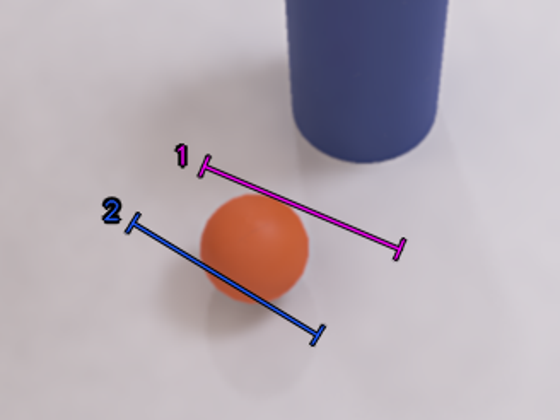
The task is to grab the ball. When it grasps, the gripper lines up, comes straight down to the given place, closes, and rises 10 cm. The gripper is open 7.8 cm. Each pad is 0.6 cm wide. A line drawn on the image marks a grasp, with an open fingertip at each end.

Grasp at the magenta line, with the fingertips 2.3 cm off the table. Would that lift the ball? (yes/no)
no
